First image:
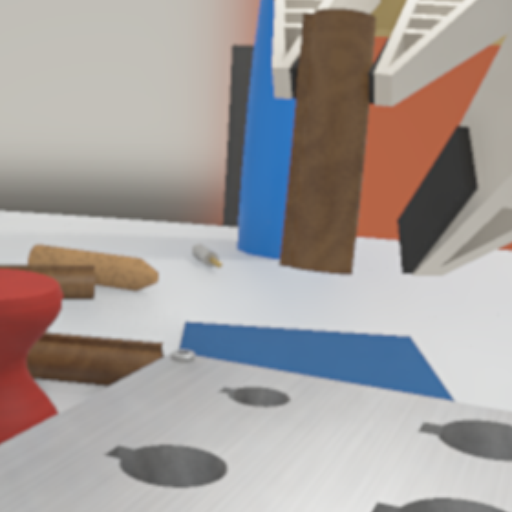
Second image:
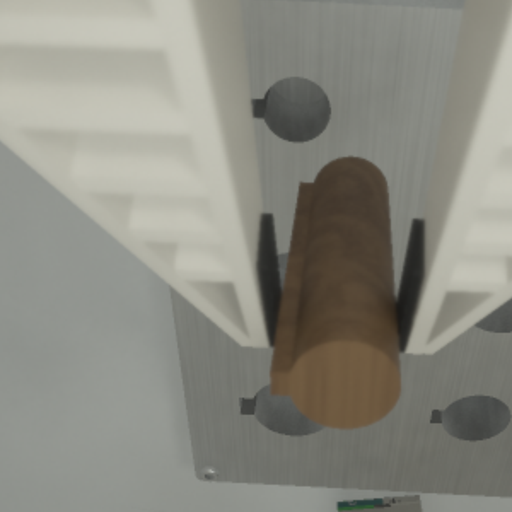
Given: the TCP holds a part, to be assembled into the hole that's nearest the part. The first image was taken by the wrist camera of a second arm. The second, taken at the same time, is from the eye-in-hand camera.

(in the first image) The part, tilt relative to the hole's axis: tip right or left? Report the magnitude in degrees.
2 deg left

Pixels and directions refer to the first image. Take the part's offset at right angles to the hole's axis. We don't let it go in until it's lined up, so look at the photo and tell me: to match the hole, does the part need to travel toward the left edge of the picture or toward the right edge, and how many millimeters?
Toward the left edge, 12.6 mm

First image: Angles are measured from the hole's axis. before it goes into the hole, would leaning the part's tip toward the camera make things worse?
yes

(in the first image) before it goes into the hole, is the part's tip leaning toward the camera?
yes

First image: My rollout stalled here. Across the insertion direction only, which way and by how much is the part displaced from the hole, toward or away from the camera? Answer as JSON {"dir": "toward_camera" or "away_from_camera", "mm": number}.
{"dir": "toward_camera", "mm": 3.7}

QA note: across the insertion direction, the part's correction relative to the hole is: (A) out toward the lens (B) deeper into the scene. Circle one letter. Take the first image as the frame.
B
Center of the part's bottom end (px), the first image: (320, 271)
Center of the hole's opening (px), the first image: (259, 396)
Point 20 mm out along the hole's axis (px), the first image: (265, 320)
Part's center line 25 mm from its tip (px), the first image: (331, 167)
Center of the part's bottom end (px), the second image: (350, 193)
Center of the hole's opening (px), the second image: (296, 110)
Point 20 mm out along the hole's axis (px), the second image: (290, 154)
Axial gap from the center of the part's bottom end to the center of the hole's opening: 34.4 mm
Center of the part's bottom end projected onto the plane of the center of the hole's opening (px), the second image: (352, 113)
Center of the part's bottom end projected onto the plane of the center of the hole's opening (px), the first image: (308, 405)
